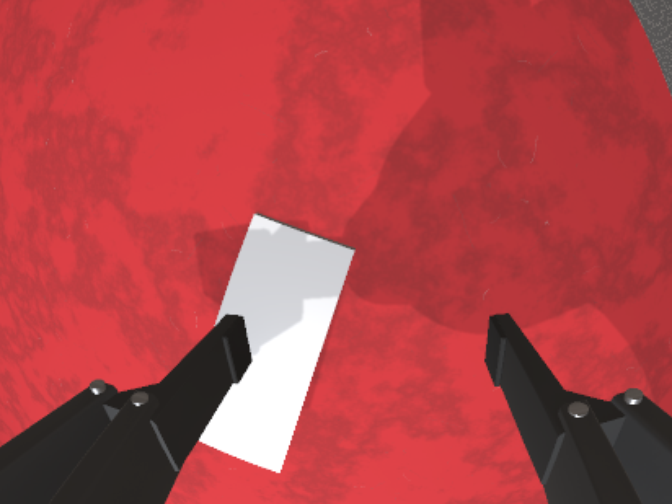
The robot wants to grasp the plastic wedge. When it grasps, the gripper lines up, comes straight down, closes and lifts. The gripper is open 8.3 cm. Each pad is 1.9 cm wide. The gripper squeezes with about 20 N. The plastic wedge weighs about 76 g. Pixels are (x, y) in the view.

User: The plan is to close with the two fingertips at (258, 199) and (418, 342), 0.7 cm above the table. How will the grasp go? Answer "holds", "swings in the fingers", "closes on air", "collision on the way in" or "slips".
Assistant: slips
